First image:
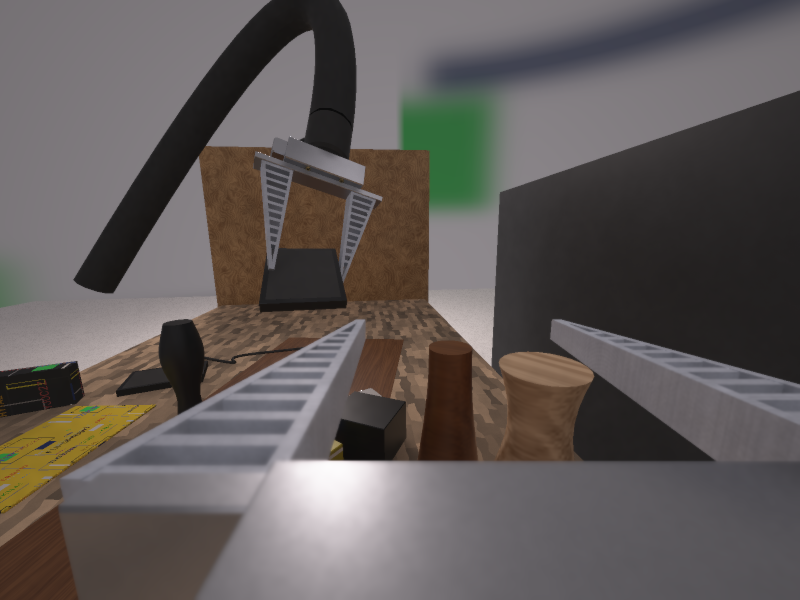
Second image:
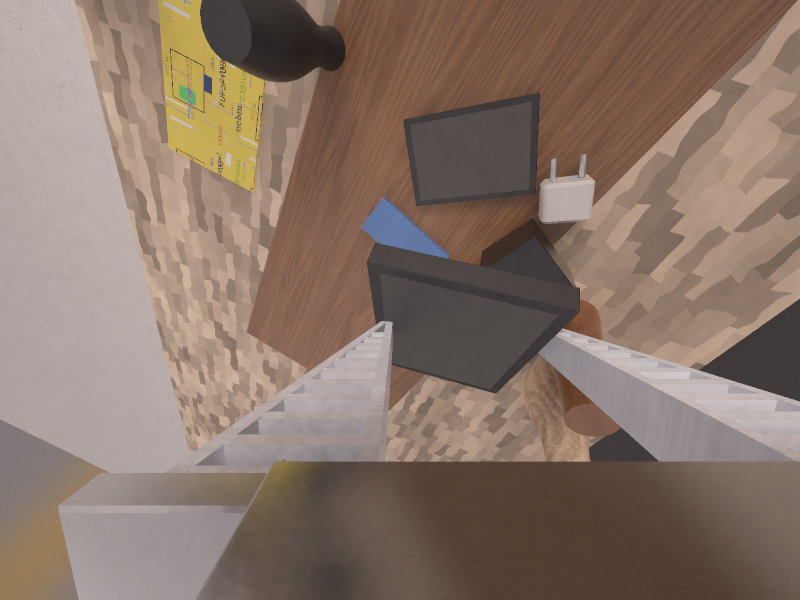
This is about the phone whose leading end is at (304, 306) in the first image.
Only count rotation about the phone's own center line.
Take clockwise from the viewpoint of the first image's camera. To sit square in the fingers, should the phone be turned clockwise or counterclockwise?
Clockwise

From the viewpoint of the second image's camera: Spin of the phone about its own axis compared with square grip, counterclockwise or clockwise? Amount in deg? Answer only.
Clockwise, 16°

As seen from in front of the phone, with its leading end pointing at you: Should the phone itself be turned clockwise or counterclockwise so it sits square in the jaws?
Clockwise

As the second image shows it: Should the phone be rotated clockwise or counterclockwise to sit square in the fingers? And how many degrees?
Counterclockwise, 16°
